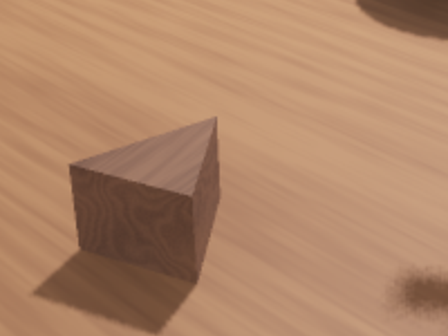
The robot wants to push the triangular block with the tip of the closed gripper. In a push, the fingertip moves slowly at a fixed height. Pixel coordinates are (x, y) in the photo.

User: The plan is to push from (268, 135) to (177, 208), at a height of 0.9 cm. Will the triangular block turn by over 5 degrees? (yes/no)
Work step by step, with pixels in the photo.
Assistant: In the photo, it goes mostly left.
The center of mass is at (163, 200). Projected to the push's height, it's at (164, 220).
The push's line passes through the center of mass.
Pushing left, through the center of mass, slides it with almost no turn.
Answer: no
